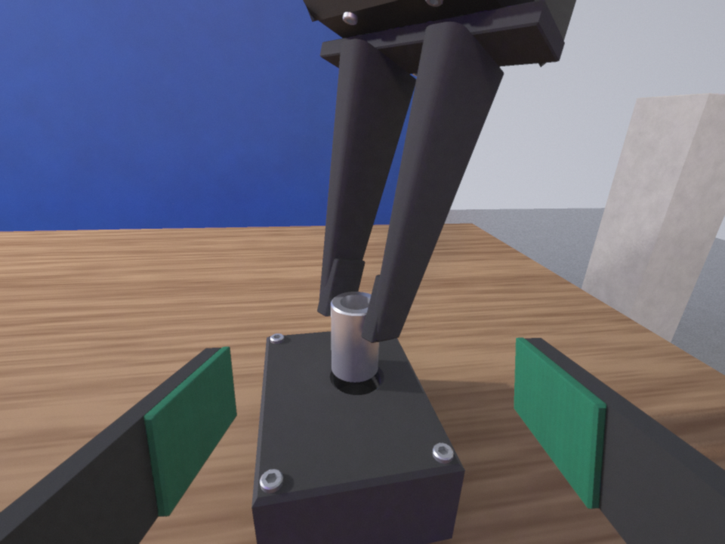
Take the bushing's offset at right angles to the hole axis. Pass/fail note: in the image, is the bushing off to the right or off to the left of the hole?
Off to the left

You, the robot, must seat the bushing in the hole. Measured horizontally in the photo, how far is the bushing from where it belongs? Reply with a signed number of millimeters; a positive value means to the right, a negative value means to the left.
-1.0 mm

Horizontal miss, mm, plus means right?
-1.0 mm

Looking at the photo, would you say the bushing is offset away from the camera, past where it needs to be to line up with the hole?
Yes

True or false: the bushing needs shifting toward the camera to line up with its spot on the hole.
True

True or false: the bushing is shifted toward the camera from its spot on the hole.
False
